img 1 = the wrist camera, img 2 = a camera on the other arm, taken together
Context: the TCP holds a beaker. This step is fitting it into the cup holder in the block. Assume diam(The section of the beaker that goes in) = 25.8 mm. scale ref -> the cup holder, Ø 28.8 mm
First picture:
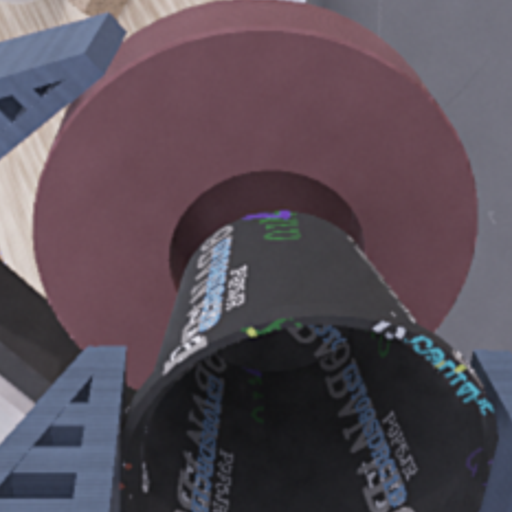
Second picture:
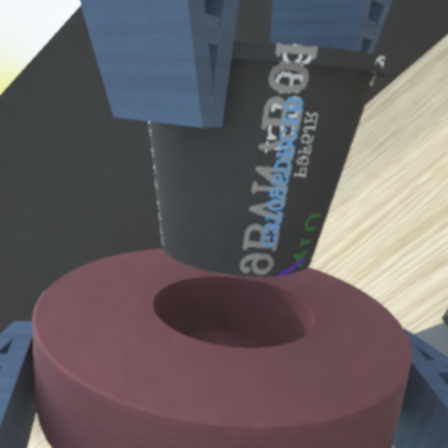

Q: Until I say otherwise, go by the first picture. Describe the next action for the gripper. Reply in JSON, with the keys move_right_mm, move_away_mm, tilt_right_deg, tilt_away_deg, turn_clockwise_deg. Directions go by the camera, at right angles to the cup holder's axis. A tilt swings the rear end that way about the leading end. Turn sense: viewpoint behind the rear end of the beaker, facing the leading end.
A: {"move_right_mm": -0.5, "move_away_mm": 0.6, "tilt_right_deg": -1, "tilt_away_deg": 0, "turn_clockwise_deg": 0}
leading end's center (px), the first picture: [276, 296]
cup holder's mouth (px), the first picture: [267, 259]
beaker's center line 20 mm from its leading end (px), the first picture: [294, 395]
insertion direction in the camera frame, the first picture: [-0.05, -0.44, 0.89]
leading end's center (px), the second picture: [235, 249]
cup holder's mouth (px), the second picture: [232, 306]
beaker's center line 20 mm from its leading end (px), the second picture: [248, 133]
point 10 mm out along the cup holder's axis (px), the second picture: [237, 254]
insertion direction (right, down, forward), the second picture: [-0.05, 0.95, 0.30]
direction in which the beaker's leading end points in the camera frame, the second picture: [-0.07, 0.96, 0.29]
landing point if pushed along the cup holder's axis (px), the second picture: [230, 304]
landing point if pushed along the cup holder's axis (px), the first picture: [270, 255]
